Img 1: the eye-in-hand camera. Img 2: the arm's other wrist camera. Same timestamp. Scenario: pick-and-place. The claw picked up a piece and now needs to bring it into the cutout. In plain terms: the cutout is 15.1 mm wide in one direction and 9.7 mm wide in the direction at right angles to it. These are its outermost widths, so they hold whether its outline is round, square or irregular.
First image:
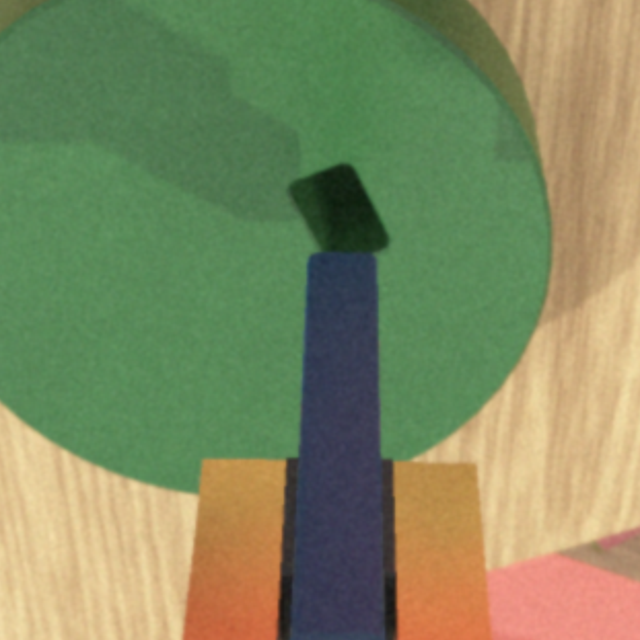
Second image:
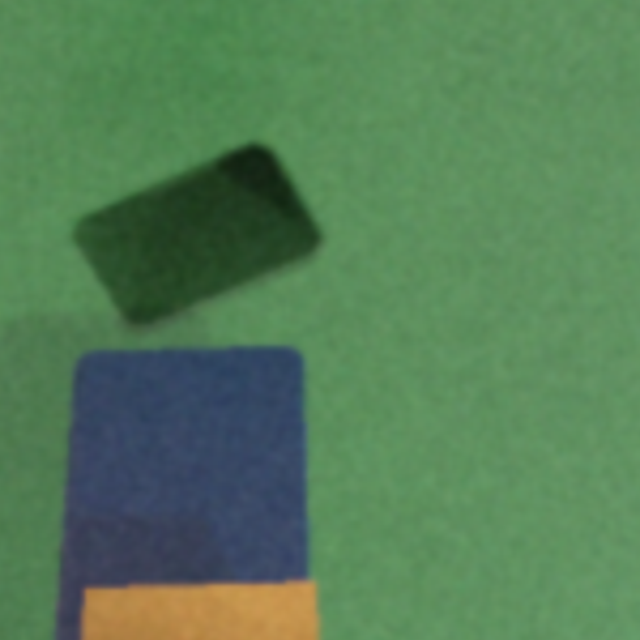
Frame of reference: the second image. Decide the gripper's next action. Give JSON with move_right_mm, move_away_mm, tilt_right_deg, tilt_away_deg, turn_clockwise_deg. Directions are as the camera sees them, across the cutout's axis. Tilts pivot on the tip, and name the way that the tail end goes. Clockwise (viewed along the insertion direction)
{"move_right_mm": 0.0, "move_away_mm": 0.3, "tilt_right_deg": 0, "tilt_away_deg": 0, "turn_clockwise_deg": -25}
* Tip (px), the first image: [341, 299]
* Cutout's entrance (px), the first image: [340, 217]
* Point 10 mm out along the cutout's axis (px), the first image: [339, 258]
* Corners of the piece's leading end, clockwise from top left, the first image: [307, 252], [378, 253], [374, 344], [307, 343]
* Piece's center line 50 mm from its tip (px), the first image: [338, 580]
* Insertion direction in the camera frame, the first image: [0.02, -0.69, 0.73]
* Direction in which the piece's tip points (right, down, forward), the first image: [0.02, -0.69, 0.73]
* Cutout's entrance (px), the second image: [195, 240]
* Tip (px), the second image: [191, 407]
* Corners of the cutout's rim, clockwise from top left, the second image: [62, 229], [263, 139], [328, 251], [131, 336]
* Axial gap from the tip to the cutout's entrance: 19.5 mm
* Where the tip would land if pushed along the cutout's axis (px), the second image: [195, 235]
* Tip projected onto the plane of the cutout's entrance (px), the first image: [343, 217]
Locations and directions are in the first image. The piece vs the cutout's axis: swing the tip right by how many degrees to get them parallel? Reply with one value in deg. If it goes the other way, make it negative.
0
